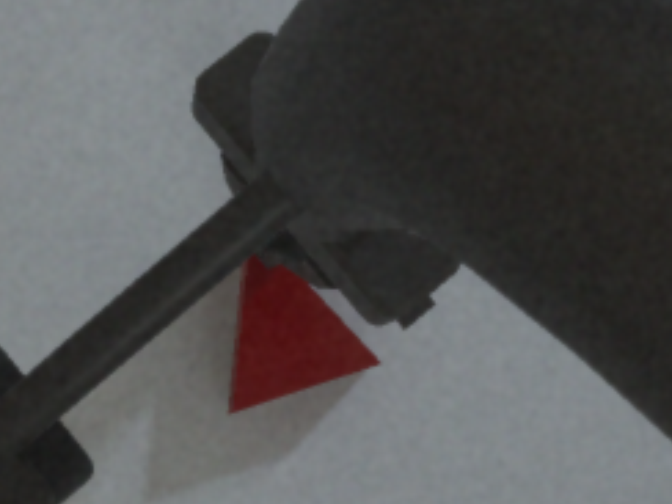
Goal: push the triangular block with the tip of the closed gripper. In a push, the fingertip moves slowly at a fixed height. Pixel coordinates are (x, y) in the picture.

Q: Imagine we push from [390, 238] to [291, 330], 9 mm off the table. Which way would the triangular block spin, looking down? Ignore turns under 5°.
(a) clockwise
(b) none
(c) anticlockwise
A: b
